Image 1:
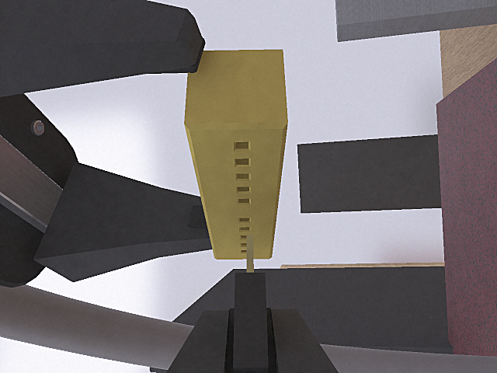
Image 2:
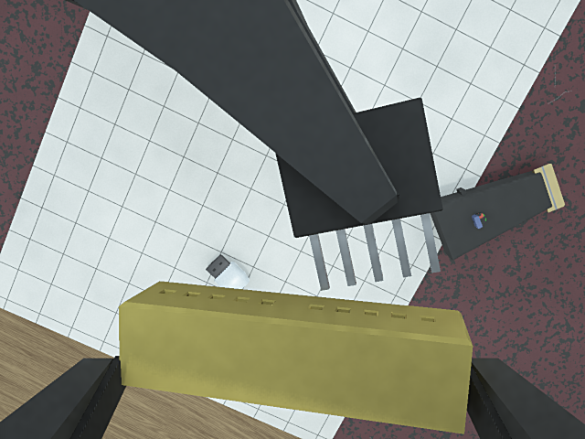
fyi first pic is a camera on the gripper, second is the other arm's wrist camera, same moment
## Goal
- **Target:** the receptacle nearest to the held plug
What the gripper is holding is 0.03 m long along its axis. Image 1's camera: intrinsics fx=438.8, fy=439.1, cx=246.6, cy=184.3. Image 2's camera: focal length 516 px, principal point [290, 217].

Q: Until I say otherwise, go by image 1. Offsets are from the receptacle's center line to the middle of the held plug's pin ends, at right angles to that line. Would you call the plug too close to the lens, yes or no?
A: No
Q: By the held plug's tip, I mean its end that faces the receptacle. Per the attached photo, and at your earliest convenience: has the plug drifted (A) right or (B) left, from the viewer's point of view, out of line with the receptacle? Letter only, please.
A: A
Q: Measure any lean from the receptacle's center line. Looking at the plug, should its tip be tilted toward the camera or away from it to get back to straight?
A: toward
